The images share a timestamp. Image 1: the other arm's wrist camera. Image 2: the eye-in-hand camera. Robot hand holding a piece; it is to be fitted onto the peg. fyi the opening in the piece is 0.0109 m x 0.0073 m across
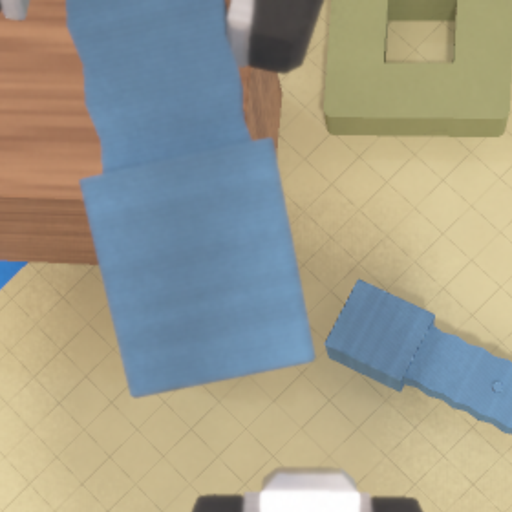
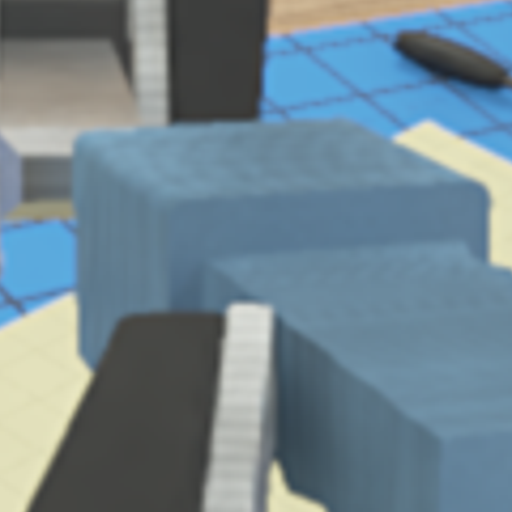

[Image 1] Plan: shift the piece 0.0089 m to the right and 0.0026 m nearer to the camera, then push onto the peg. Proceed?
No. Tilt the piece's tail end 12 degrees to the right, pivoting on its leading end. Then make that move, and push it straight on.
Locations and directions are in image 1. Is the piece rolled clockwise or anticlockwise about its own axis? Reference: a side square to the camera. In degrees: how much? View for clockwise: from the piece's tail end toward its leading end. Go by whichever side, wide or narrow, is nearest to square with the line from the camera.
5 degrees clockwise
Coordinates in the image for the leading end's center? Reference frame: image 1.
[227, 372]
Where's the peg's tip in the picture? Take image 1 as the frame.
[309, 470]
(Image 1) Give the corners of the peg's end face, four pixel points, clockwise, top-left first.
[277, 467], [340, 467], [342, 474], [277, 473]
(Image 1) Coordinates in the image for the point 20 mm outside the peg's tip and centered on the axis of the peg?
[313, 280]
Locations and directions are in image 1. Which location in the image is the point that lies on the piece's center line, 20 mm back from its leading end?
[185, 182]
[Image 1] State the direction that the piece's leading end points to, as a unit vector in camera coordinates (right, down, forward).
[0.20, 0.96, 0.21]
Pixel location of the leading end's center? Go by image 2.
[217, 239]
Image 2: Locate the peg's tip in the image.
[72, 177]
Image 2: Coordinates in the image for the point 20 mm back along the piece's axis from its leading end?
[323, 317]
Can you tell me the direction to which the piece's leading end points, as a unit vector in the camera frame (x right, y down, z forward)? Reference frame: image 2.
[-0.36, -0.26, 0.89]
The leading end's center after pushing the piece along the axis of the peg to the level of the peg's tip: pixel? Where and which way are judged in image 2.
[204, 210]
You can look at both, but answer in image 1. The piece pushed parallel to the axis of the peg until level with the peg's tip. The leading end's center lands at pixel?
[227, 464]
